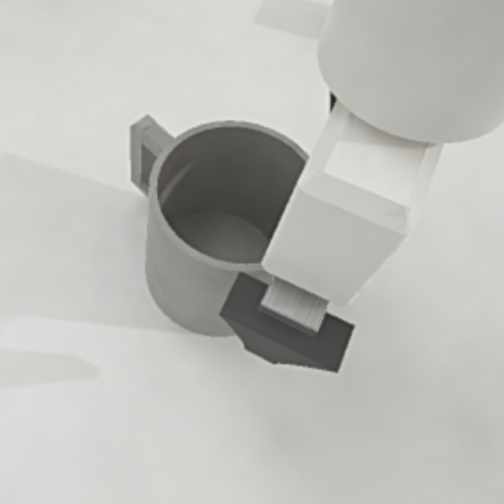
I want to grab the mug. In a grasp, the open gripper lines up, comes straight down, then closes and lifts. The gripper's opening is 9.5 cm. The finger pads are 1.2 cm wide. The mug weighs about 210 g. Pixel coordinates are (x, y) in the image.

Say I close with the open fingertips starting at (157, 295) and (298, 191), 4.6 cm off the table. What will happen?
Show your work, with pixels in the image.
Way in: clear.
The fingers overlap it by 3.8 cm from their tips.
Width at the pads: 7.7 cm
Once gripped, the pads press on it head-on.
Weight: about 210 g
Center of mass: (214, 233), 1.2 cm horizontally from the middle of where it's gripped
The pads can hold that.
Answer: It's held firmly, and lifts cleanly.
